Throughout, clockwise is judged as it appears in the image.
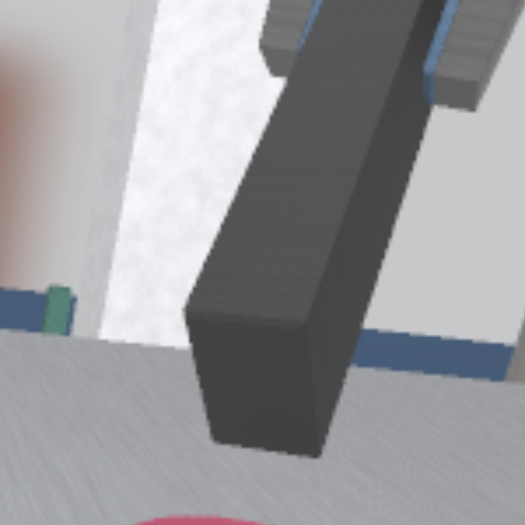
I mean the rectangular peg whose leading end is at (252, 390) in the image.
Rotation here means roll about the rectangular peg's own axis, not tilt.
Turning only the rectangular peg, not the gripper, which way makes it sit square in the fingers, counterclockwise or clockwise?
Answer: Clockwise

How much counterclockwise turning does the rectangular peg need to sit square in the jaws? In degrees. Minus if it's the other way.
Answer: -10
